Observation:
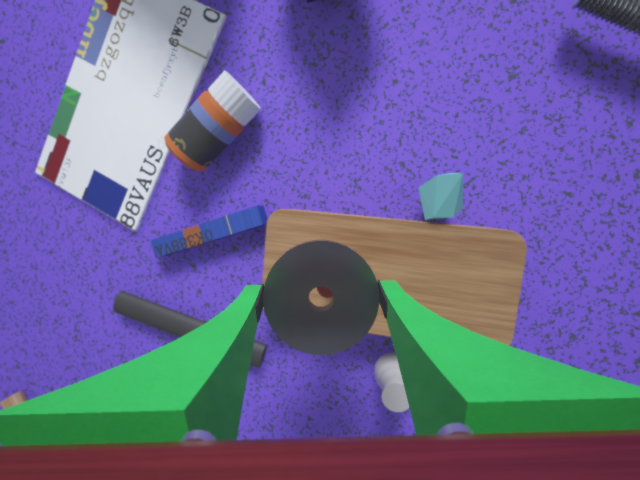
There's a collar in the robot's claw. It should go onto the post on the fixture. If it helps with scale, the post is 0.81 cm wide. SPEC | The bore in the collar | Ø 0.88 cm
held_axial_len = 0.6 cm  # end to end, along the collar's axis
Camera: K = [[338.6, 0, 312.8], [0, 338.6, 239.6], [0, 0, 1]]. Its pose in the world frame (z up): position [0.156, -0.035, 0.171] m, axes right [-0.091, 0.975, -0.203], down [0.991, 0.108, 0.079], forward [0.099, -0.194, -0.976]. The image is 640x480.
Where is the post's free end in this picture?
[326, 288]
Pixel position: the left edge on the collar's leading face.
[265, 294]
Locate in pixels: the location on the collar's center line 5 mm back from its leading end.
[321, 298]
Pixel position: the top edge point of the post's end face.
[326, 279]
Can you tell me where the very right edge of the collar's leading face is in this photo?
[376, 294]
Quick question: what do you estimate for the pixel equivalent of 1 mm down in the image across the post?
2.6
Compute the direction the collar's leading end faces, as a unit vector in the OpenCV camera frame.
[0.01, -0.09, 1.00]
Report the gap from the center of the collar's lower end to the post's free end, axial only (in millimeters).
7.4 mm
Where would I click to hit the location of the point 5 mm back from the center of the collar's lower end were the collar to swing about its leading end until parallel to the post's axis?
[318, 298]
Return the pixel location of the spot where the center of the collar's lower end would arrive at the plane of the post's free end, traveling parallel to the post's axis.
[324, 290]
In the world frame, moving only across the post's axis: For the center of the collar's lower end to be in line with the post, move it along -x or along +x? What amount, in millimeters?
-x, 1.0 mm
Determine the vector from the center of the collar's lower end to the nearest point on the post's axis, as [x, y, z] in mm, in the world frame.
[-1.0, 0.8, 0.0]
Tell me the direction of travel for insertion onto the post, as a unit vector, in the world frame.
[0.00, 0.00, -1.00]
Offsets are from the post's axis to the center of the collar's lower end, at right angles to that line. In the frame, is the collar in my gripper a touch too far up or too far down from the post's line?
down
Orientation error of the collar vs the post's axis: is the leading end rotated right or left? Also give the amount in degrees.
left, 10.9°
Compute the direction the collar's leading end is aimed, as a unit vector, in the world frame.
[0.00, -0.19, -0.98]
